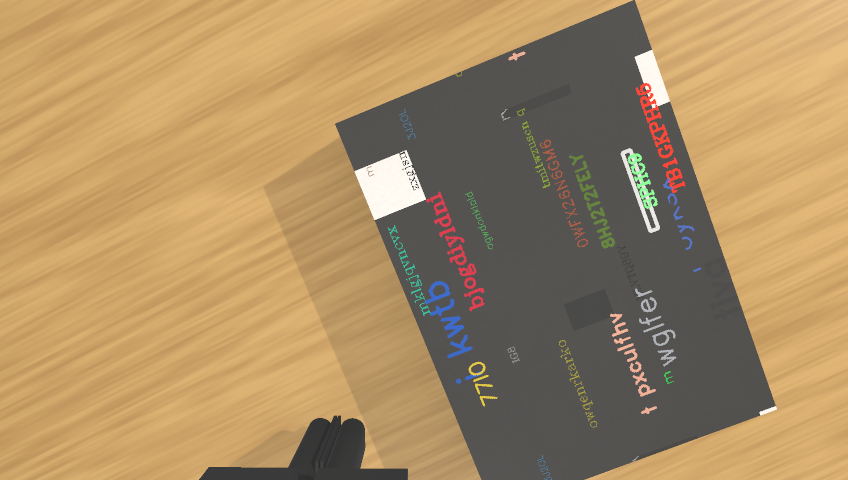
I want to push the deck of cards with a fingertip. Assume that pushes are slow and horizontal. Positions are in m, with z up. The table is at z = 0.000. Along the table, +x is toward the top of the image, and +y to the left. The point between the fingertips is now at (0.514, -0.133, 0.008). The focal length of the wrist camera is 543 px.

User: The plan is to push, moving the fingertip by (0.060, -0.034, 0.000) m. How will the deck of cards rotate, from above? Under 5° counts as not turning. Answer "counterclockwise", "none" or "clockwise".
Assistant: clockwise

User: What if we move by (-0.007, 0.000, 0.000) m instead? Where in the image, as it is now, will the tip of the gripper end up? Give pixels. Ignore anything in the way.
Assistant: (338, 463)
